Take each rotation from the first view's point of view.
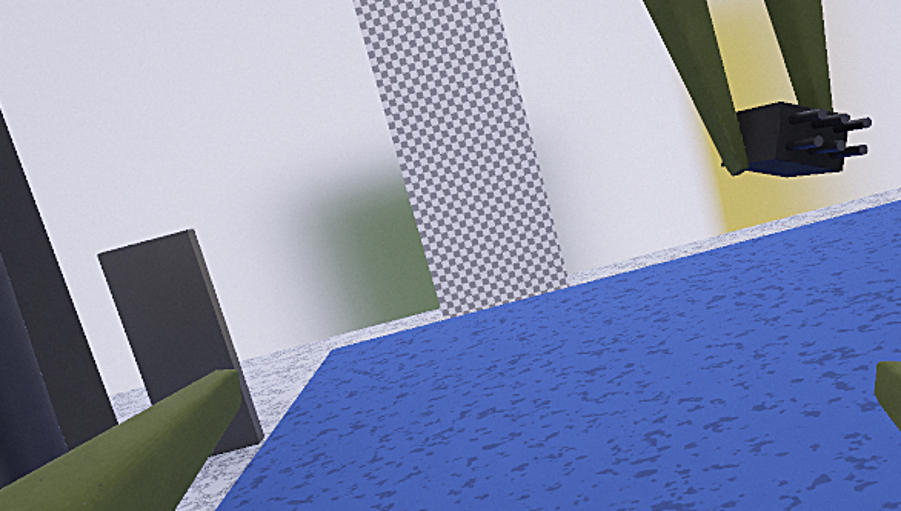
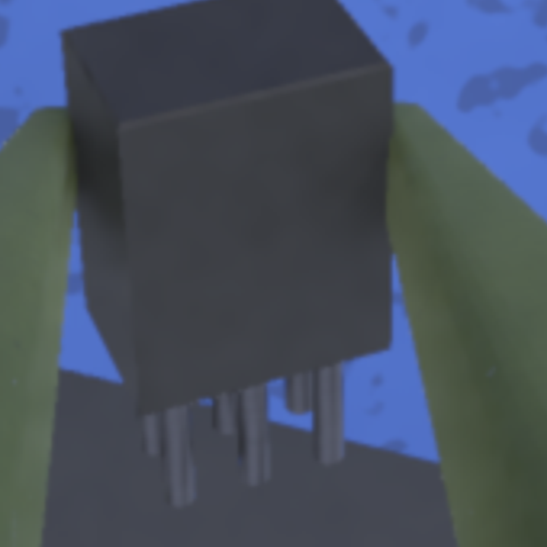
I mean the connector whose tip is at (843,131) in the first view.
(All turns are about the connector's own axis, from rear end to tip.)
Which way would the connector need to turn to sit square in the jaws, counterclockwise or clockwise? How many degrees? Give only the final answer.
19° counterclockwise
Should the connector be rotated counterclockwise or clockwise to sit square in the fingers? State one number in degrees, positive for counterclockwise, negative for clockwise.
19
